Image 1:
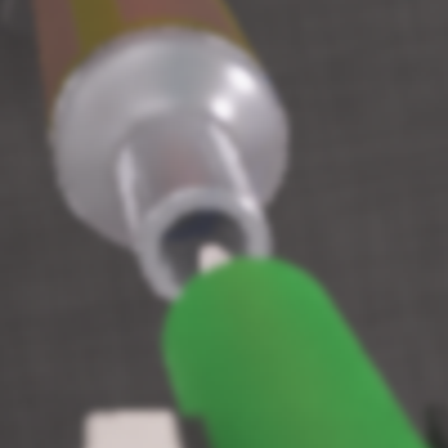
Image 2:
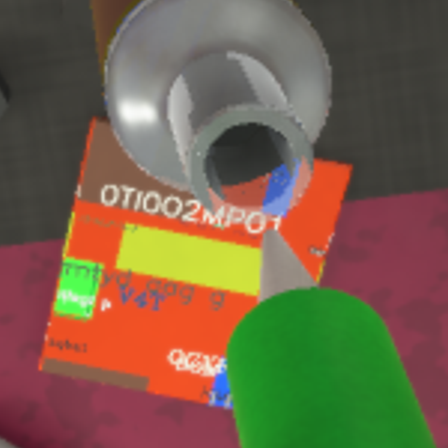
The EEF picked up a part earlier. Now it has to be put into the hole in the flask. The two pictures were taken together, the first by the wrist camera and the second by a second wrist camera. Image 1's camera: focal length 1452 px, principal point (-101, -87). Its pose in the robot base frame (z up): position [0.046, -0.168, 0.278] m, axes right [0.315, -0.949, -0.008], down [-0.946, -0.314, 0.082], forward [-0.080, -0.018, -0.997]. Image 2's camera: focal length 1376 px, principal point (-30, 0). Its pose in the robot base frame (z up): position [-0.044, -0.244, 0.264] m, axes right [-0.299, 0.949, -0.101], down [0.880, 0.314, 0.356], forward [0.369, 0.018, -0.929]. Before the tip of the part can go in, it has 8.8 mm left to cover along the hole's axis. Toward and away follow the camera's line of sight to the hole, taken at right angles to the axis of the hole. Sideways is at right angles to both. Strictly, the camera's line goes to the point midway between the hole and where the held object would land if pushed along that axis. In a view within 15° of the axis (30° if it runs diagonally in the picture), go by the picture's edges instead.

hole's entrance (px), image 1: (204, 250)
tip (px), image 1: (210, 254)
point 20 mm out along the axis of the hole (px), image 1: (239, 356)
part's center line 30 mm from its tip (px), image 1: (277, 396)
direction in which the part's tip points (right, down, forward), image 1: [0.06, -0.10, 0.99]
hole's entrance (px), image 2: (249, 165)
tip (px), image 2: (271, 236)
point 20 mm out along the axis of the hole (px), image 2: (282, 243)
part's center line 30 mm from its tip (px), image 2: (332, 435)
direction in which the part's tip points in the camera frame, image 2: [0.05, -0.34, 0.94]
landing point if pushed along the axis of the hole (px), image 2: (257, 202)
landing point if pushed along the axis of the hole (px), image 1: (196, 213)

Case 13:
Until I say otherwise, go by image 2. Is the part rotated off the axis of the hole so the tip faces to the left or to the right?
right

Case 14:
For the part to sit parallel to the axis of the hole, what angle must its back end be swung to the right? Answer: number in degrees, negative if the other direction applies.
3

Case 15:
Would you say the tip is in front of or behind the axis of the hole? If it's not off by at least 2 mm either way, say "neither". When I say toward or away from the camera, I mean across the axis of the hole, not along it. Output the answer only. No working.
behind

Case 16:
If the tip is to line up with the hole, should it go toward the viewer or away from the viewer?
toward

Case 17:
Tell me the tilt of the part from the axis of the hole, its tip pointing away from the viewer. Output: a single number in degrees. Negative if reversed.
-6

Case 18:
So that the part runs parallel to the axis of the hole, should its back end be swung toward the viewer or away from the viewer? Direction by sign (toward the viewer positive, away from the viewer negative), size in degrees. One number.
6
